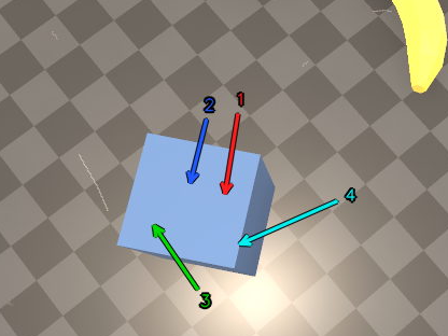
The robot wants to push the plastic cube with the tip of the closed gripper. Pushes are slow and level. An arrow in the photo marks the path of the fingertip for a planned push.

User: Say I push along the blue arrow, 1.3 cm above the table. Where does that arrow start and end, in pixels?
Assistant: From (206, 120) to (190, 181)

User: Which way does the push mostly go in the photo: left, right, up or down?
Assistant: down

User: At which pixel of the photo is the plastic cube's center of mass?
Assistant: (207, 212)

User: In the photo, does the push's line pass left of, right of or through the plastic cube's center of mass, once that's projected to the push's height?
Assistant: Left of it

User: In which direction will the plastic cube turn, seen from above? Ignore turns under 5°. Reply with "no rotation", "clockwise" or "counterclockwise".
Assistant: counterclockwise
